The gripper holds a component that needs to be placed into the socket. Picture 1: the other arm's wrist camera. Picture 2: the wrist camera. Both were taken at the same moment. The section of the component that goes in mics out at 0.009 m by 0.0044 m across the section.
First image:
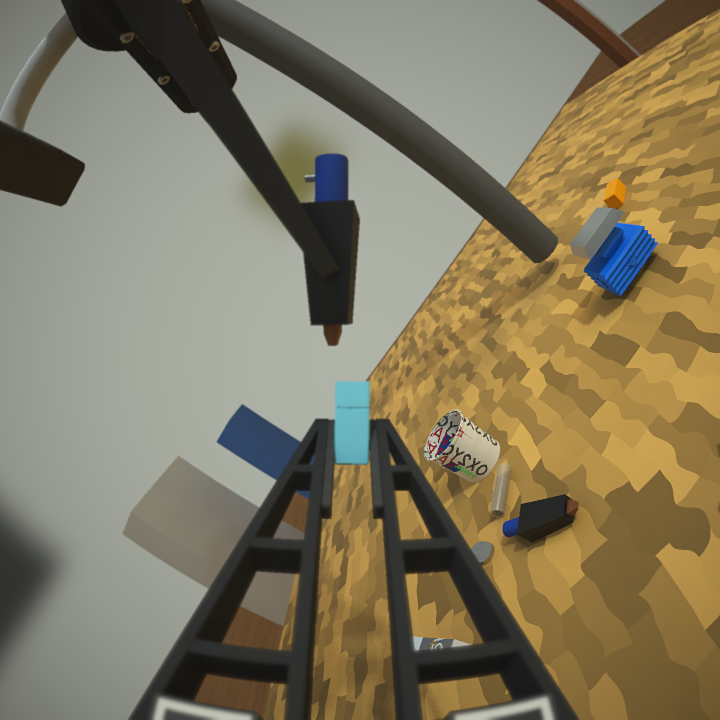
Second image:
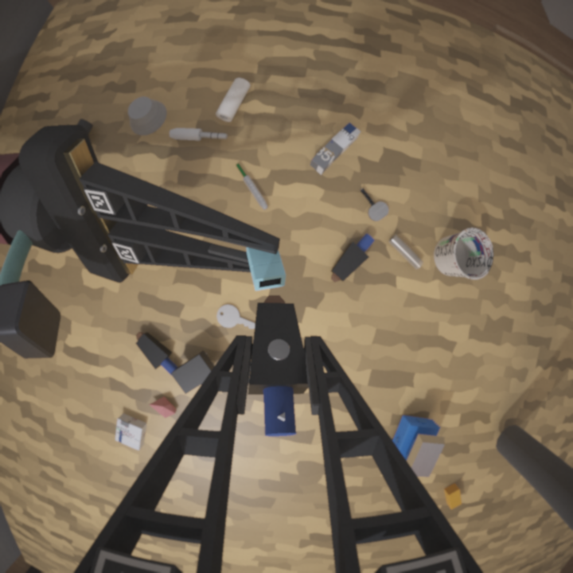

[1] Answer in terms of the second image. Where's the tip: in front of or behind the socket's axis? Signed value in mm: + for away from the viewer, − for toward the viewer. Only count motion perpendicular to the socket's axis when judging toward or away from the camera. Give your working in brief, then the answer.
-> The second image: tip at (273, 296), socket at (270, 282)
The first image: tip at (333, 345), socket at (353, 382)
Let g be the gap along the axis, d the offset away from the second image's camera, and s the offset to the right in the second image
s ≈ 0.0 mm
In the second image it looks 6.1 mm out along the axis: 0.86 g + 0.52 d = 6.1
In the first image it looks -6.2 mm across the axis (right is positive): 0.99 d - 0.14 s = -6.2
Solving: g = 10.9 mm, d = -6.3 mm
Answer: -6.3

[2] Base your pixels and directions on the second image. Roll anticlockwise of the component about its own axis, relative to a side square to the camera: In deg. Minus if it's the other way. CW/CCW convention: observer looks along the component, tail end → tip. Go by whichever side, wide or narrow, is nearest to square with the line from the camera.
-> -7

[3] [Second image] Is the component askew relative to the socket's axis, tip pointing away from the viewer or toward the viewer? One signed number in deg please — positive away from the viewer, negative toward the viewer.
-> 3

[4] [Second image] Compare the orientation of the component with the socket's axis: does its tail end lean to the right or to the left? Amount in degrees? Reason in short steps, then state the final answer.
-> Tip at (273, 296)
50 mm back along its center line: (279, 413)
If it were straight, that would be at (304, 410)
The difference has a component of 24.3 px to the left
At about 2.71 px/mm, that's 24.3 / 2.71 = 9.0 mm
Its tail end leans asin(9.0 / 50) = 10° that way, so its tip points to the right
Answer: left, 10 degrees
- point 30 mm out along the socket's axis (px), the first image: (354, 285)
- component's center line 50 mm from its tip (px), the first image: (331, 184)
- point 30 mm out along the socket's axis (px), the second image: (285, 341)
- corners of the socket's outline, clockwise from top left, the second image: (259, 281), (281, 277), (280, 284), (259, 287)
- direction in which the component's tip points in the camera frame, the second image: [-0.06, -0.84, 0.54]
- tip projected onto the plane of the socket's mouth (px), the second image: (268, 275)
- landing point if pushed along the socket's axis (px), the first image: (332, 381)
